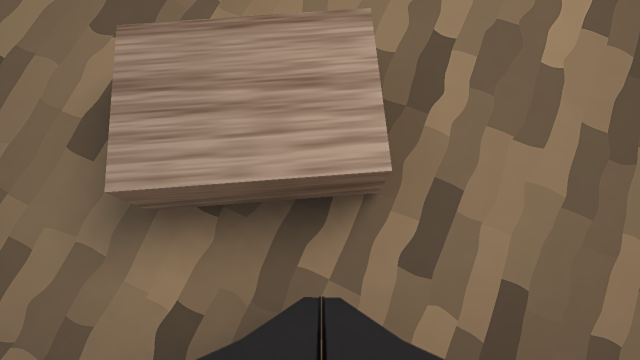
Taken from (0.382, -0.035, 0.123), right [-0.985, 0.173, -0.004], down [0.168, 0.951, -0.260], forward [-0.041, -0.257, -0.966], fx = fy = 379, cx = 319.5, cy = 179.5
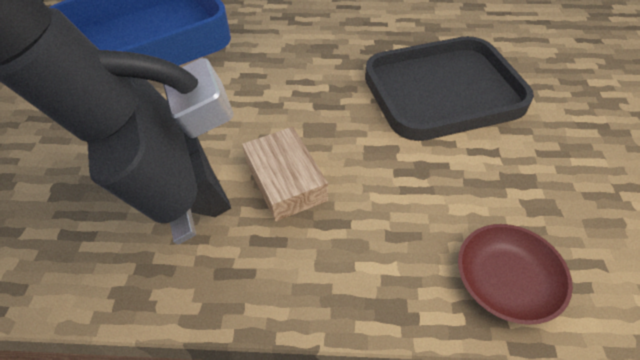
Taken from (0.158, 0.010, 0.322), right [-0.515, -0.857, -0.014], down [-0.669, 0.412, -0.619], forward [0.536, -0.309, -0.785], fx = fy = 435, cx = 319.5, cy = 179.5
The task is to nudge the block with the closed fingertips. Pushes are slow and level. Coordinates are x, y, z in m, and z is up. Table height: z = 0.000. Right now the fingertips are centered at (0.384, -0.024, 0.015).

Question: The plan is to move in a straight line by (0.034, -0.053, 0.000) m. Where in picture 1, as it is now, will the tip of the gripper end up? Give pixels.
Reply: (181, 161)

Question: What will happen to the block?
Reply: It slides, and turns clockwise by about 25° (seen from above).
